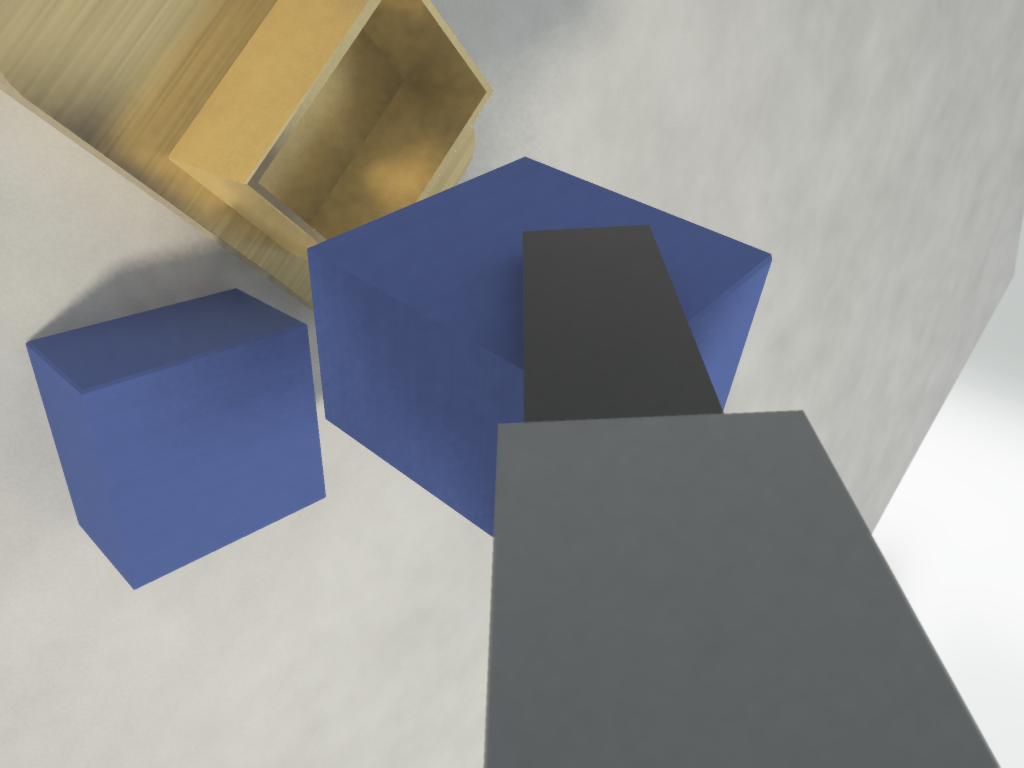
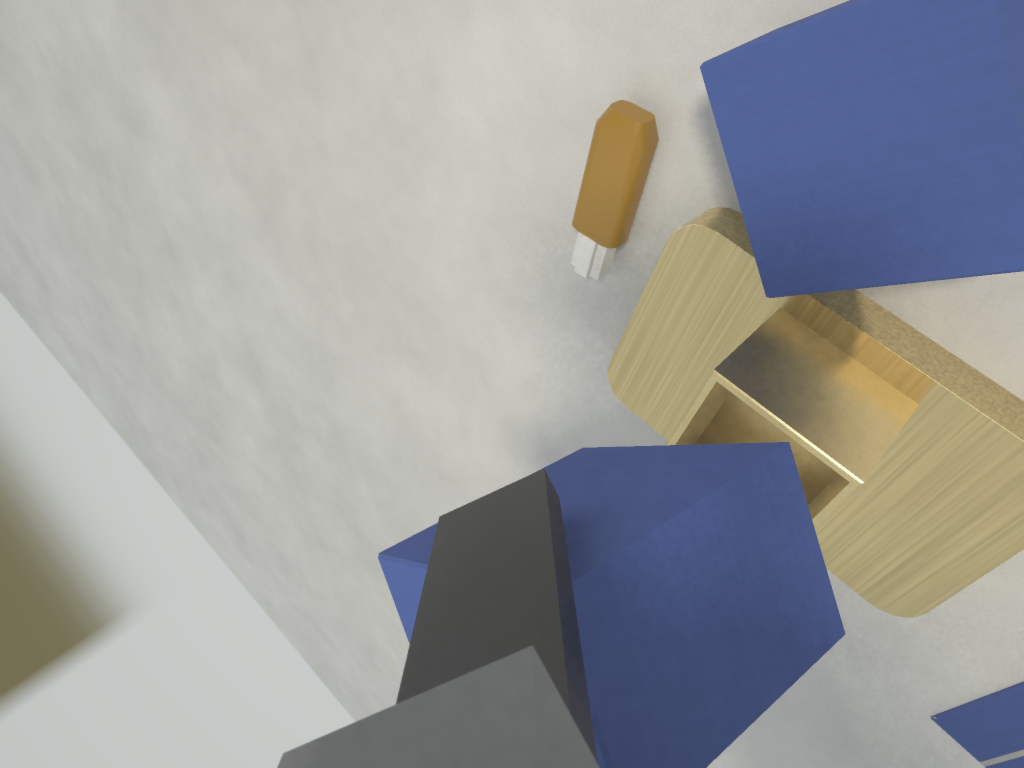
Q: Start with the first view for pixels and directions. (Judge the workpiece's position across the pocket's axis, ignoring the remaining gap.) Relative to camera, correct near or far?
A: Far
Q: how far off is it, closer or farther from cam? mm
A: closer, 12.3 mm
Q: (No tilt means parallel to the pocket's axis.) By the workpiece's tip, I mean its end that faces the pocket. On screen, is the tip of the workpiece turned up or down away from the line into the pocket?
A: up
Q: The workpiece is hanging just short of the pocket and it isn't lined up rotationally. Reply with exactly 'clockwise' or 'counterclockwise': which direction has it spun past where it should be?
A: clockwise
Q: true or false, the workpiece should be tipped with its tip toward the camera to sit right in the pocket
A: false
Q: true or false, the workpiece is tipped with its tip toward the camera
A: true
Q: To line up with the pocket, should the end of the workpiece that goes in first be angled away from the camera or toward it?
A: away
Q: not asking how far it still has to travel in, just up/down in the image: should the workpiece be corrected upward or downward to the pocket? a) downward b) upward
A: b
